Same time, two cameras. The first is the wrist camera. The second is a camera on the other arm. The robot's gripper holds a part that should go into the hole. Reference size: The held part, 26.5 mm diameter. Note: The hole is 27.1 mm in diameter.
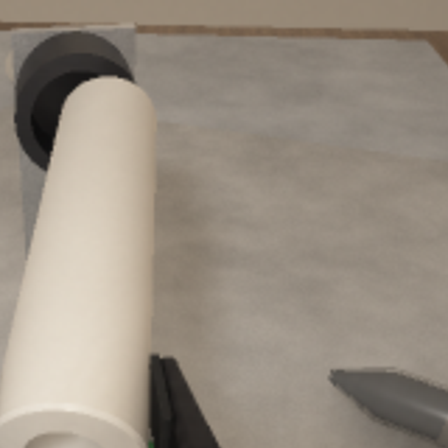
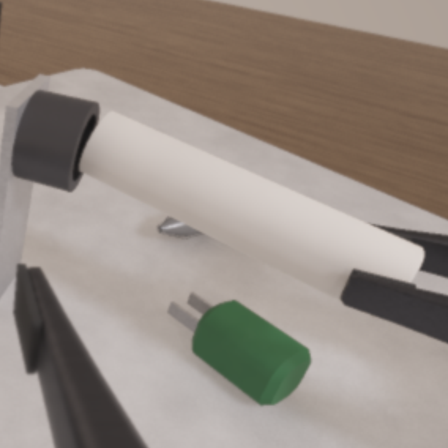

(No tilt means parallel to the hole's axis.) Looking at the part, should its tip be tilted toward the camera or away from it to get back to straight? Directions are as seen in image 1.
away
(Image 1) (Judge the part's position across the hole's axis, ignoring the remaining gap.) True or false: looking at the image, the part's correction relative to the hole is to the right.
False
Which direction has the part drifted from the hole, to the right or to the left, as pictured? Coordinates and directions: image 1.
It has drifted to the right.
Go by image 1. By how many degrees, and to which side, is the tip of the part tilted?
10° to the right
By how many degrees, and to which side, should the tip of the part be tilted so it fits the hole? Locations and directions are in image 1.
10° to the left
